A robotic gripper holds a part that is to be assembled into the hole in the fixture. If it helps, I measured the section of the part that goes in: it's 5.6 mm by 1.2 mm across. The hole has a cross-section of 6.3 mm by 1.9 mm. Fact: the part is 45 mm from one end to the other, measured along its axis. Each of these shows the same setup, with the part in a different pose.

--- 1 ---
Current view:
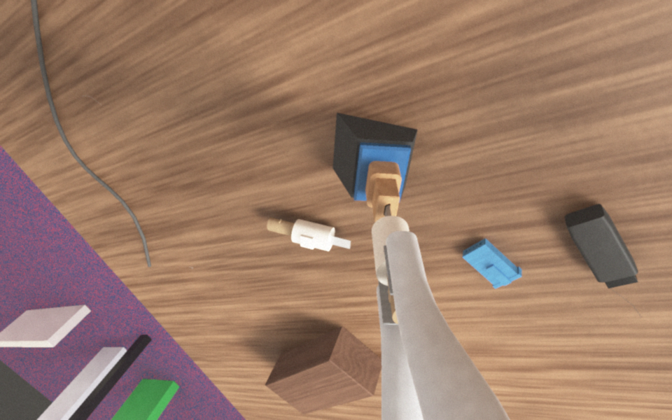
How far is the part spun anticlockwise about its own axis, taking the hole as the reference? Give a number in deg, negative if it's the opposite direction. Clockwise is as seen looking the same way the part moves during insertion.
0
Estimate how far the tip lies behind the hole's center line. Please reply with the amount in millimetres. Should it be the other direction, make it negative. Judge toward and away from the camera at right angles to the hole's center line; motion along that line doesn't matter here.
0.0

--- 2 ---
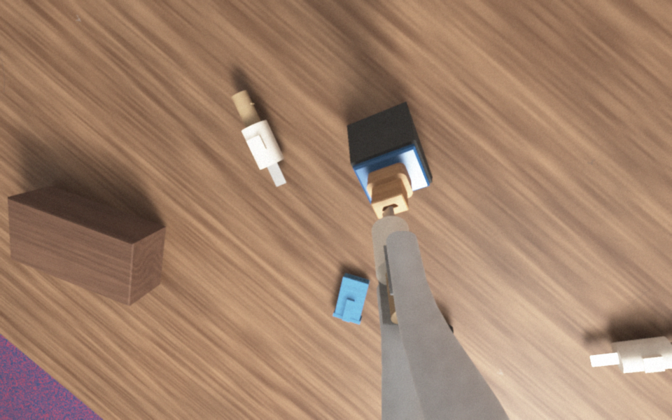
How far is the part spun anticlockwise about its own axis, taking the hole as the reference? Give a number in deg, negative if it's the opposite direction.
29
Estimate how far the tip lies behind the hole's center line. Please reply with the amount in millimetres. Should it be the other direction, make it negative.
-1.2
